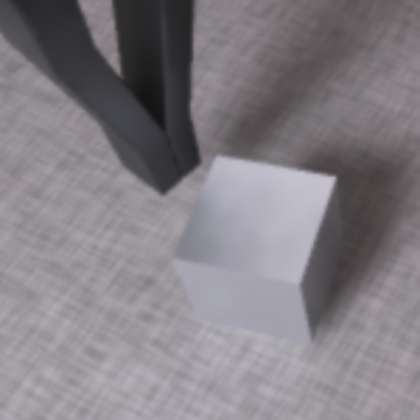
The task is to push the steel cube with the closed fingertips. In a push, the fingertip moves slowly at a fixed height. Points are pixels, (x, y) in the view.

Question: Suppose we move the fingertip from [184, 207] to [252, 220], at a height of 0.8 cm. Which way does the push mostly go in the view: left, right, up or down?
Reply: right

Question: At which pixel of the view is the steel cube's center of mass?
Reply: [265, 251]

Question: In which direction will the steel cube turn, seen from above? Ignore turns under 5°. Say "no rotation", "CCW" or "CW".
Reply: CW
